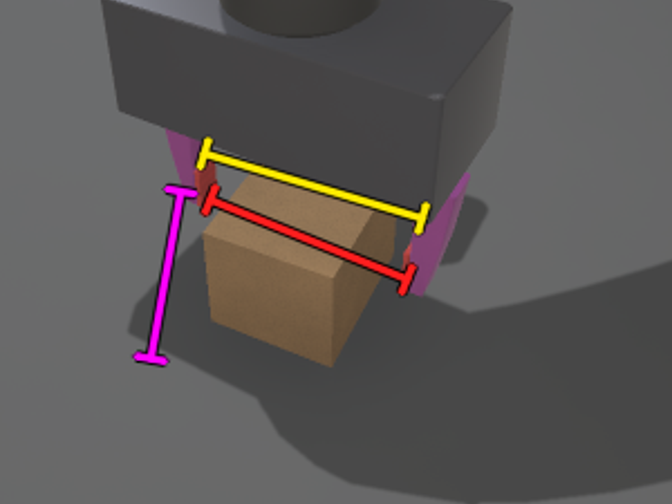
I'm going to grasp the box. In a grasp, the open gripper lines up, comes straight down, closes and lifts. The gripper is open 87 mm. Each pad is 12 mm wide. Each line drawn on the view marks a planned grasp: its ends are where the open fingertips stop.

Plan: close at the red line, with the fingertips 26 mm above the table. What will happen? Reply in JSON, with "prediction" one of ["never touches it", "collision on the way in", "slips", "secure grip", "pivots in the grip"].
{"prediction": "secure grip"}
